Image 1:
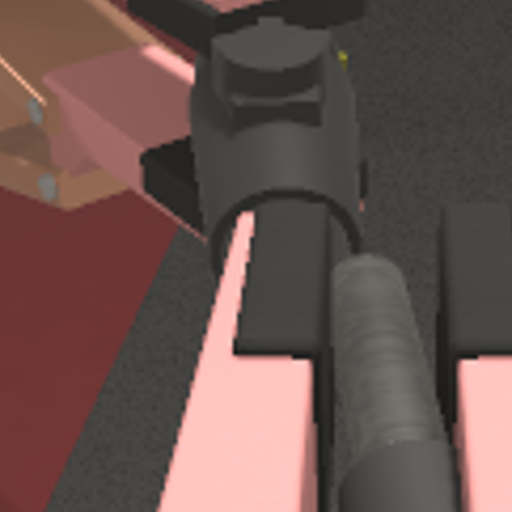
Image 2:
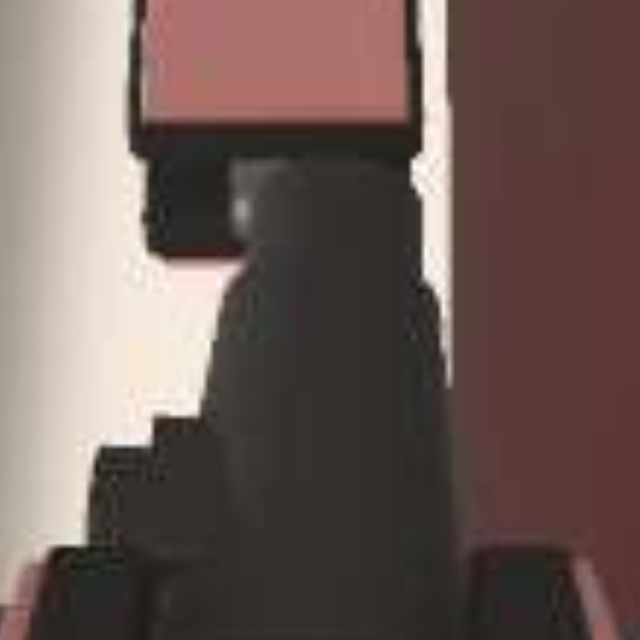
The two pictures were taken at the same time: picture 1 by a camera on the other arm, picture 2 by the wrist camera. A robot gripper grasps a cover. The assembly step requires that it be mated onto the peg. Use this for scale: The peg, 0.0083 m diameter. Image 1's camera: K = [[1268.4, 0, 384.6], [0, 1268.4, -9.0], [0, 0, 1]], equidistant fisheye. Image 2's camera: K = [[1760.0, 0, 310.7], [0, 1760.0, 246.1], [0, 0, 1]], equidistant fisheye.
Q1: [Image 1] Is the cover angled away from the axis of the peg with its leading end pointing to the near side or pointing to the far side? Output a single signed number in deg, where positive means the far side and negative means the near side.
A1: 3

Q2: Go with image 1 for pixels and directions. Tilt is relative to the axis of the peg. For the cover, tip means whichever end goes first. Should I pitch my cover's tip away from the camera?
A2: No.
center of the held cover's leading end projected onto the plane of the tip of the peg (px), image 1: x=293, y=323
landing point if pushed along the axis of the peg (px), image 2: x=336, y=180
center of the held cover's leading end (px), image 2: x=336, y=207
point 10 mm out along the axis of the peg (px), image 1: x=350, y=229

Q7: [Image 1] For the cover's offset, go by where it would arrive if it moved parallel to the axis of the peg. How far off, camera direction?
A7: 4.1 mm too far from the camera.

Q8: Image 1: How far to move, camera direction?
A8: 4.1 mm toward the camera.
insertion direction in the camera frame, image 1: [0.14, 0.36, -0.92]
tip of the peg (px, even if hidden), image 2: x=277, y=234

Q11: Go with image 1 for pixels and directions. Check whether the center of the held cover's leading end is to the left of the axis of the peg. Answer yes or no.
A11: yes

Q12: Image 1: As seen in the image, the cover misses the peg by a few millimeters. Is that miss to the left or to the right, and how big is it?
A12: To the left, 7.9 mm
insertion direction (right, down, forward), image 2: [0.00, -0.80, 0.60]
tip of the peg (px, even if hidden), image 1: x=362, y=279
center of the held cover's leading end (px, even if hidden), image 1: x=291, y=307
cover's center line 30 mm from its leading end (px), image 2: x=318, y=531
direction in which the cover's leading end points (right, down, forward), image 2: [0.05, -0.81, 0.59]

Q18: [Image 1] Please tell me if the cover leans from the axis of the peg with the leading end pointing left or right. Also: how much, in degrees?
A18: left, 1°
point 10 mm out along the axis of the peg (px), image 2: x=276, y=328
